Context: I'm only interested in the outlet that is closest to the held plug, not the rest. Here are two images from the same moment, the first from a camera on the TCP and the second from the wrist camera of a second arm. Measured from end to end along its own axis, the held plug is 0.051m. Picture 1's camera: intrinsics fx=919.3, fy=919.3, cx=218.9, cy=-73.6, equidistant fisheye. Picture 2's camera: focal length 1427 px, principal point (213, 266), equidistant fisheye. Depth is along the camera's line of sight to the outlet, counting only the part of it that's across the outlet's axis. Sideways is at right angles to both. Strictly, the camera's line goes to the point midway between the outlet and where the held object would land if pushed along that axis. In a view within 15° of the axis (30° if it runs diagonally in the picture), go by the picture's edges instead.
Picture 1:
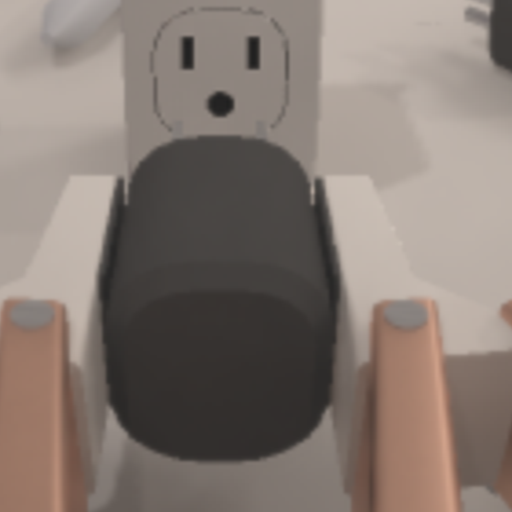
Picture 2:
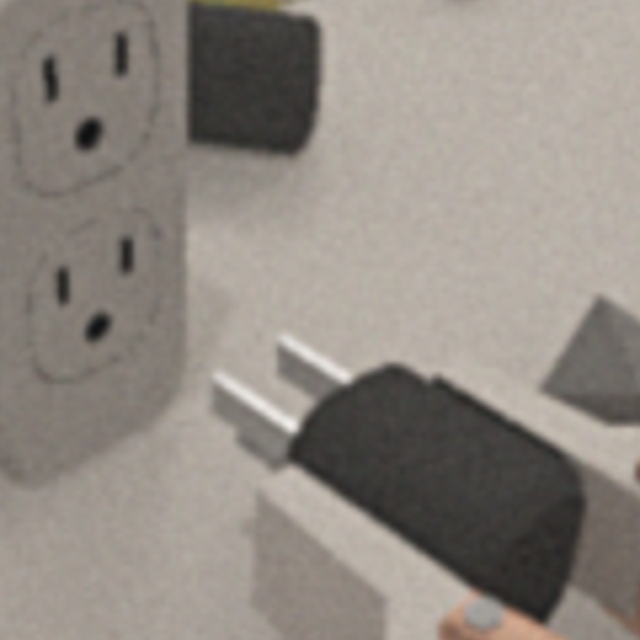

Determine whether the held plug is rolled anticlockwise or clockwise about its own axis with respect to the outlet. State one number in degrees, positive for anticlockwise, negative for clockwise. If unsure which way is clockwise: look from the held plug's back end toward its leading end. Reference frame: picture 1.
0

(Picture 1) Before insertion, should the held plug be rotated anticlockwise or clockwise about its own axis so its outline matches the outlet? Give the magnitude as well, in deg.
0°

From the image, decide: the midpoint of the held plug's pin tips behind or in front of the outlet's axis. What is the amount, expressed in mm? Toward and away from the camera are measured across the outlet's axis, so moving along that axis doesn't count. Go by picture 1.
In front, 0.1 mm

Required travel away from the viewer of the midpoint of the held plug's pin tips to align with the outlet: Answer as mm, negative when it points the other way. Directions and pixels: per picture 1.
+0.1
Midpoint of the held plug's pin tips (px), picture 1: (219, 164)
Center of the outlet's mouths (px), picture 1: (220, 77)
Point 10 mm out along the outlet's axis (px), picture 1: (220, 99)
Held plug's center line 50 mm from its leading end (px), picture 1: (219, 377)
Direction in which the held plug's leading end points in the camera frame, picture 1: [0.00, -0.26, 0.97]
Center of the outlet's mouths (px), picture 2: (96, 297)
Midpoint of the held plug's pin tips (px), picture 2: (246, 400)
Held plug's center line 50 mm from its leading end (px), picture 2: (521, 585)
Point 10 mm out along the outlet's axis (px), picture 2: (137, 325)
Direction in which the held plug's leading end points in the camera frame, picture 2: [-0.67, -0.41, 0.61]
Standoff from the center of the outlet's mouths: 34.6 mm
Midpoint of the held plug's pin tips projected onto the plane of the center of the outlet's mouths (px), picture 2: (95, 297)
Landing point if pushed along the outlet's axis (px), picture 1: (219, 76)
